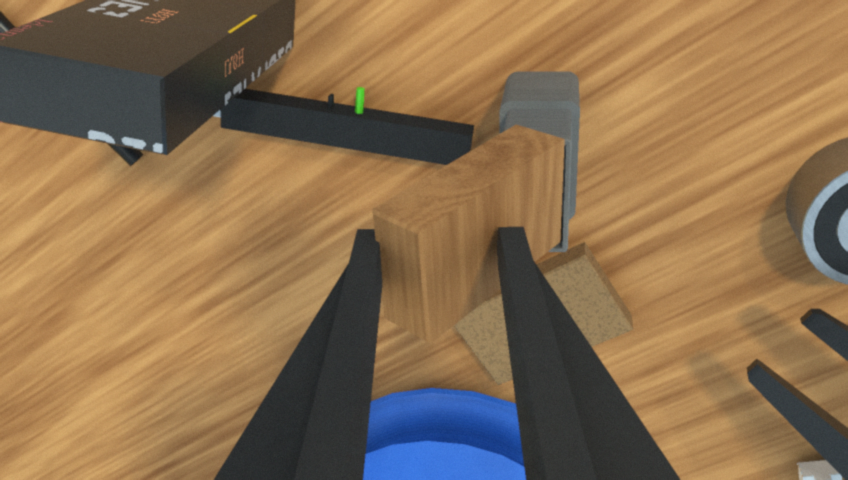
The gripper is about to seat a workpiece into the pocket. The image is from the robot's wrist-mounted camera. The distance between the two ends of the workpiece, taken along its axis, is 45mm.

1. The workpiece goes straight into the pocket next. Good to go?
No. Swing the workpiece's tail end 33° to the right and 6° toward the viewer, pivoting on its tip. Move the workpiece 1 mm to the left and 6 mm away from the viewer. Then slide it straight in.
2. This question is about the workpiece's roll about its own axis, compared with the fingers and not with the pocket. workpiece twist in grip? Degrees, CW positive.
-3°
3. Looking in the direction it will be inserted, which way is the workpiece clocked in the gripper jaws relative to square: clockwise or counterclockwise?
Counterclockwise
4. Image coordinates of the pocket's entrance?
(535, 197)
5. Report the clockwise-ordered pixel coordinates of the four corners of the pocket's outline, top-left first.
(506, 144), (566, 144), (562, 248), (506, 246)
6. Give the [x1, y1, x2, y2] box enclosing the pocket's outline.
[506, 144, 566, 248]
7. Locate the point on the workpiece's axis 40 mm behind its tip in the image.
(418, 266)
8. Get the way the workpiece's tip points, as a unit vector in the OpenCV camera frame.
[0.67, -0.44, 0.59]
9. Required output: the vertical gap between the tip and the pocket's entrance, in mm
6 mm
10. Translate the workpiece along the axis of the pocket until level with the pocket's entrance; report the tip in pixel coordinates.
(540, 173)
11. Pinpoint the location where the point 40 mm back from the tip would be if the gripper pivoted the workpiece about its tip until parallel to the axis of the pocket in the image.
(532, 278)
